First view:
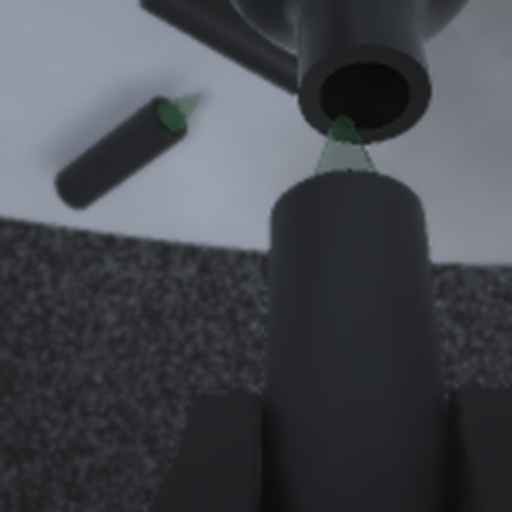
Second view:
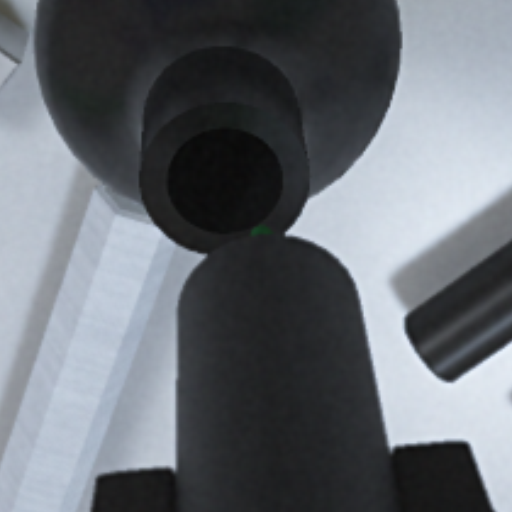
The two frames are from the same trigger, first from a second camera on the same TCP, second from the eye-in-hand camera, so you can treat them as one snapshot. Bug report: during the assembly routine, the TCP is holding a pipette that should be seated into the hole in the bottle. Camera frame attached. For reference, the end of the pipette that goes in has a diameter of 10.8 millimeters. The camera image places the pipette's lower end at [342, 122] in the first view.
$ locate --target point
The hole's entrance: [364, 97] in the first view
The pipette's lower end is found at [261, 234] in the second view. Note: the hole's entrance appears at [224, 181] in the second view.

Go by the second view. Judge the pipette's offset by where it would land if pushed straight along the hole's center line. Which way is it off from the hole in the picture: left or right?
Right

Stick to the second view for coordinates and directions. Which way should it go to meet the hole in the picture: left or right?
Left

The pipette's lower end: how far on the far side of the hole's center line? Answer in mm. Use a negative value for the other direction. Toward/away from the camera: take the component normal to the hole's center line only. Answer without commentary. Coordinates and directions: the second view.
2.6
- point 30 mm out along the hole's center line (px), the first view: [379, 281]
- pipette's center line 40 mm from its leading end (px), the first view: [356, 415]
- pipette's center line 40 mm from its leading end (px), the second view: [283, 470]
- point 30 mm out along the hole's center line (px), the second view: [232, 330]
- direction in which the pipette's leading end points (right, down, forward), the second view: [-0.04, -0.52, 0.86]
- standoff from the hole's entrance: 7.6 mm
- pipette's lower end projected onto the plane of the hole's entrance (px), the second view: [258, 201]
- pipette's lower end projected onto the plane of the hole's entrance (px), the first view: [340, 82]

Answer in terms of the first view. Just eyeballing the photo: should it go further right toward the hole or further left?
It should go further right.
